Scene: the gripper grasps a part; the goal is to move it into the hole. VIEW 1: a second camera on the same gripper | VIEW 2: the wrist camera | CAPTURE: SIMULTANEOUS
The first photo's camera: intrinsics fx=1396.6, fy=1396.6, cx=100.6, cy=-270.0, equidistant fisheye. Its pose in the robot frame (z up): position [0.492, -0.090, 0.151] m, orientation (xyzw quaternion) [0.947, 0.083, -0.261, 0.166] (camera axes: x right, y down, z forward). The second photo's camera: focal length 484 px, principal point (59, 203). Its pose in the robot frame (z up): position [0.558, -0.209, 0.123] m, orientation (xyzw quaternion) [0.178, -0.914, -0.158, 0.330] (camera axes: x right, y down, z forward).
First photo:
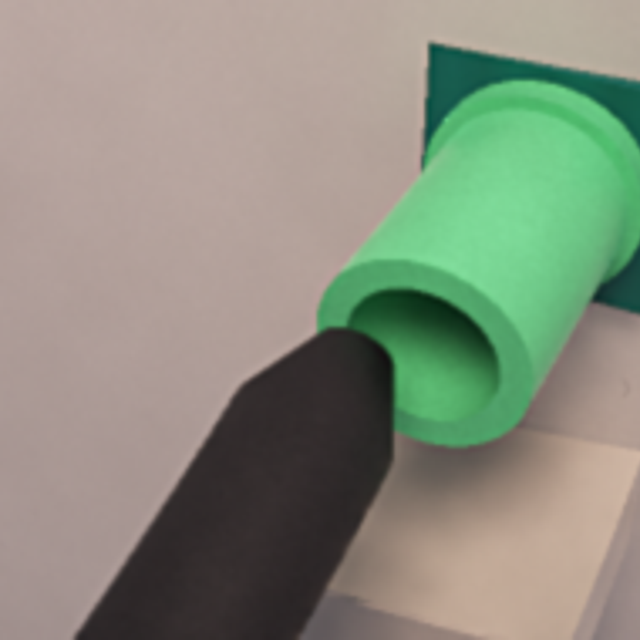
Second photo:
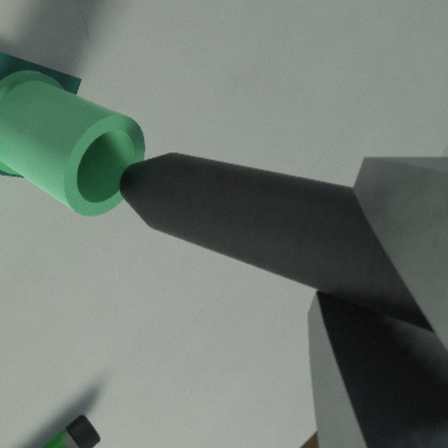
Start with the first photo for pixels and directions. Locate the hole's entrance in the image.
(421, 356)

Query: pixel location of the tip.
(354, 356)

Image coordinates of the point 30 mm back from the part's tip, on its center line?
(228, 574)

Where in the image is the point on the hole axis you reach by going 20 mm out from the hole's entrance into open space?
(335, 471)

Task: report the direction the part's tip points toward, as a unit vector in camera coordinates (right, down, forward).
[0.50, -0.44, 0.74]

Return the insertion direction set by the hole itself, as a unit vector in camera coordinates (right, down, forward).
[0.59, -0.26, 0.77]

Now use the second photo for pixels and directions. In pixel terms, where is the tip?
(133, 182)

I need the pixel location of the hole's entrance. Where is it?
(106, 167)

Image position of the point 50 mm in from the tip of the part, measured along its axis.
(346, 242)

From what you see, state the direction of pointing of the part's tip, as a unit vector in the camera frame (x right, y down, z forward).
[-0.60, -0.24, 0.77]

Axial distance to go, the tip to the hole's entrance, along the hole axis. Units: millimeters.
4.8 mm

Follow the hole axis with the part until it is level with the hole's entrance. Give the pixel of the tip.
(120, 175)

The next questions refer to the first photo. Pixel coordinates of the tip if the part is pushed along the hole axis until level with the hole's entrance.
(373, 331)

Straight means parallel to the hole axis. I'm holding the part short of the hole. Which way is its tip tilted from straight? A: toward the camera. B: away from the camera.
A

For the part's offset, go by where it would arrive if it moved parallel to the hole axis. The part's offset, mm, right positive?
-6.0 mm

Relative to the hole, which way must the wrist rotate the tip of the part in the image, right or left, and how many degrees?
Right, 8.0 degrees

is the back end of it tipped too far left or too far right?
right

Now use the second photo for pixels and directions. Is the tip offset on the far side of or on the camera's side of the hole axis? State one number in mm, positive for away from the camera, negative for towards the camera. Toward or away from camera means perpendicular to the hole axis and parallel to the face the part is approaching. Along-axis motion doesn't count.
6.1

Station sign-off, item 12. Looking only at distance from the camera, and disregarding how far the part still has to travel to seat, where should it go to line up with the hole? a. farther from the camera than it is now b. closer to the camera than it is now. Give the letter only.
b
